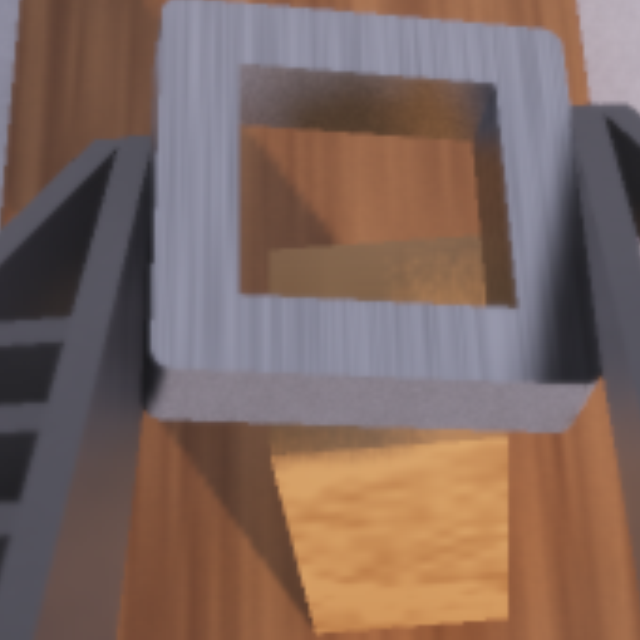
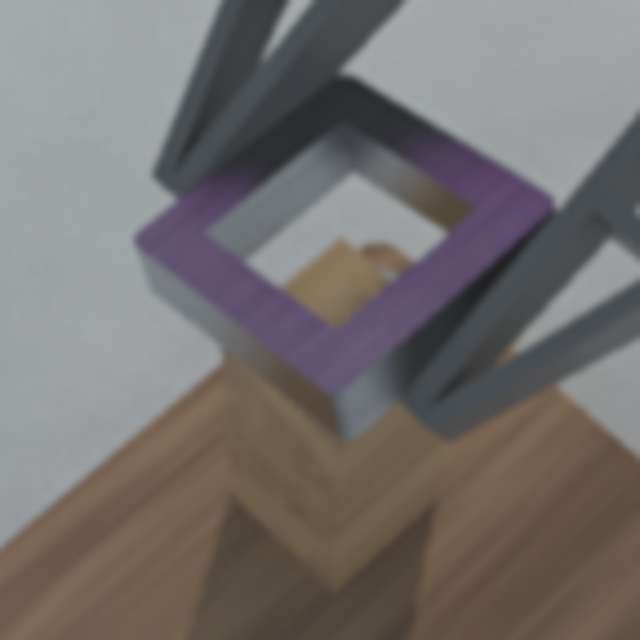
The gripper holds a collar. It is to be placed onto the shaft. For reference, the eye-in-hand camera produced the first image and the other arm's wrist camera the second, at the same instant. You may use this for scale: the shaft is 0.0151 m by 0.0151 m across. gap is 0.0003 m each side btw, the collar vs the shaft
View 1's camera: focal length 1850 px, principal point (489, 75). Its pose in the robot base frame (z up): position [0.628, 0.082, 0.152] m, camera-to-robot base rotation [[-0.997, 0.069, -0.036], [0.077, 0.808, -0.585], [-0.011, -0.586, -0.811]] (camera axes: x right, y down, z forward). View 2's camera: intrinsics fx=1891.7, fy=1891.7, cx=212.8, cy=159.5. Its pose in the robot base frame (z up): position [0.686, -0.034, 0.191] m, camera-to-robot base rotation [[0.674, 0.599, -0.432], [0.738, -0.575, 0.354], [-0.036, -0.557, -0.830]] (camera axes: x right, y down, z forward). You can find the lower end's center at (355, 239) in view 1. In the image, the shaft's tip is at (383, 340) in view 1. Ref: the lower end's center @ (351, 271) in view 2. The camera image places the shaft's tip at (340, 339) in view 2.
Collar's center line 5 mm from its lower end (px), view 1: (370, 194)
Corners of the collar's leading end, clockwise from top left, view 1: (152, 58), (535, 88), (575, 435), (139, 421)
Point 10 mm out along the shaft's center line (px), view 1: (374, 264)
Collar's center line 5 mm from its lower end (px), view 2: (342, 230)
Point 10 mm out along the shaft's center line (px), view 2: (343, 282)
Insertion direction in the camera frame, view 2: [0.04, 0.56, 0.83]
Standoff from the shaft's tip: 1.3 cm
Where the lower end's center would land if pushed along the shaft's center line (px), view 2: (348, 346)
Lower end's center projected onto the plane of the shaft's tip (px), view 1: (369, 341)
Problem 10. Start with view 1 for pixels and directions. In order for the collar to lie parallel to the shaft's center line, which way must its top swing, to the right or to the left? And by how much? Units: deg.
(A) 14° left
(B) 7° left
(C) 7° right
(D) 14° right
A
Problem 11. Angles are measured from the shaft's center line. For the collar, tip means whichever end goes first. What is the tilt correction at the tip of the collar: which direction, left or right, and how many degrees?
Right, 14°
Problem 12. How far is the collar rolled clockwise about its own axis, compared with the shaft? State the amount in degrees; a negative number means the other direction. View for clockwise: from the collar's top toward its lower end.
0
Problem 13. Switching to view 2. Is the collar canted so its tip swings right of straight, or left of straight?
Right
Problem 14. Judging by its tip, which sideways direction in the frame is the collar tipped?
Right
